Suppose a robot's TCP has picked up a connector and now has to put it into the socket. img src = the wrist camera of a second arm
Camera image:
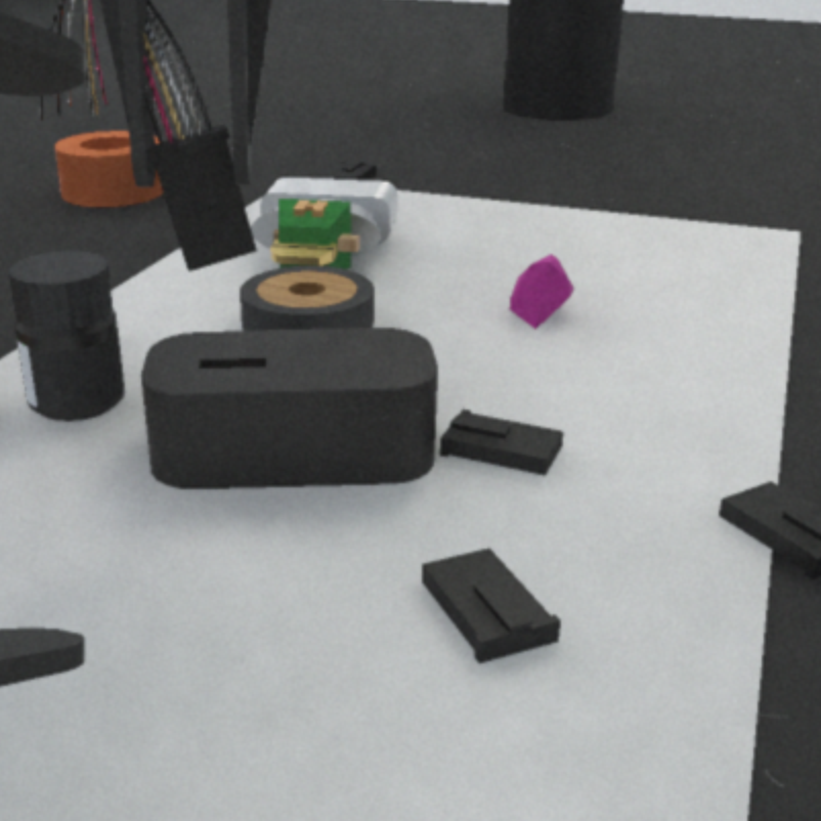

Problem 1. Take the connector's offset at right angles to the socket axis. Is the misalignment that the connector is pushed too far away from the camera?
No

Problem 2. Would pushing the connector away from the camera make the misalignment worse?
No

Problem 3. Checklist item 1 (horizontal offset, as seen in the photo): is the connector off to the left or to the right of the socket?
Left

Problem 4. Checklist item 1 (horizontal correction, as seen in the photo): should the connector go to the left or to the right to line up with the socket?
Right

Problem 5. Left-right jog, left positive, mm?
-1.1 mm

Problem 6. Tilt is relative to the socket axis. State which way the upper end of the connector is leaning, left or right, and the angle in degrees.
Left, 12 degrees

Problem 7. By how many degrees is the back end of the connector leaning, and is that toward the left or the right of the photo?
12°, toward the left.
